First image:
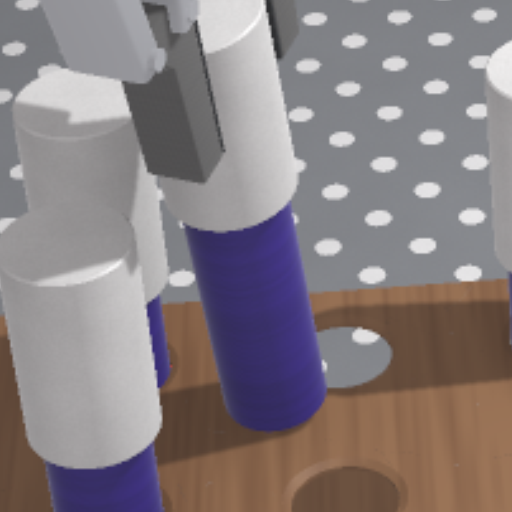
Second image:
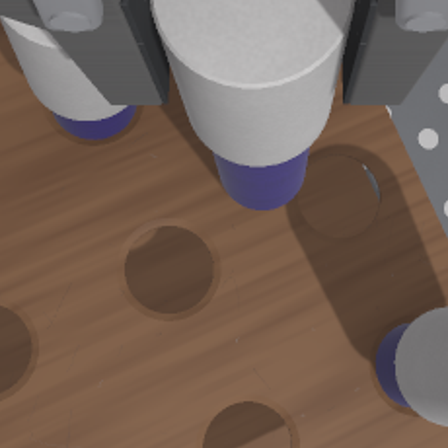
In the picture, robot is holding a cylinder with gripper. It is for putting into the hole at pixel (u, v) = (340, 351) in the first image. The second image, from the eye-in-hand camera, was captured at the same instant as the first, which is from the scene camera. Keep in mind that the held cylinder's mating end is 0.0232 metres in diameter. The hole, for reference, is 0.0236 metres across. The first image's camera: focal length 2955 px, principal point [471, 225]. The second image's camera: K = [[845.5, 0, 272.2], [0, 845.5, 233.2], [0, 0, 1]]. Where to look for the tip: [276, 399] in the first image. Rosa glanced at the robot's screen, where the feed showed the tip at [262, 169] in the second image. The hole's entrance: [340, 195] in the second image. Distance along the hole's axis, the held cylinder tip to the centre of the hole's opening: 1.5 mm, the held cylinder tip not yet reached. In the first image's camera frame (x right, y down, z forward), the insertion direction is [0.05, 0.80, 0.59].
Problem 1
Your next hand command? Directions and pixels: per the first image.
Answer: Tilt the cylinder's tail end 4° right and 7° farther from the camera, pivoting on its tip. Shift the cylinder 15.6 mm right and 16.5 mm farther from the camera. Then push it straight in.
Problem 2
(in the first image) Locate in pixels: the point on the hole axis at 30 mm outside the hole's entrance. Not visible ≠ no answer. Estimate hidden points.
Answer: [330, 247]
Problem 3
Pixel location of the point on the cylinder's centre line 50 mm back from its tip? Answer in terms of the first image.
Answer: [242, 240]
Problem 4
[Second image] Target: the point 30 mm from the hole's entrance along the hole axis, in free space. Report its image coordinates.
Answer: [367, 171]
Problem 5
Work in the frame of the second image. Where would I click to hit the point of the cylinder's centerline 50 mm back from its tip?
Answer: [259, 118]
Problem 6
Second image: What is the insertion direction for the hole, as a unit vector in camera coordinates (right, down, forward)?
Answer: [-0.14, 0.14, 0.98]
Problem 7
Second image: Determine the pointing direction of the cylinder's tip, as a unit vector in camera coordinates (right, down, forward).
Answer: [0.00, 0.14, 0.99]
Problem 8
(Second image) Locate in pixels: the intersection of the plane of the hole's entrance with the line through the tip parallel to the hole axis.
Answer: [261, 171]
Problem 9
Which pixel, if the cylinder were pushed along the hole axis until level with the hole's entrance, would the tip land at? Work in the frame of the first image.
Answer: [277, 404]
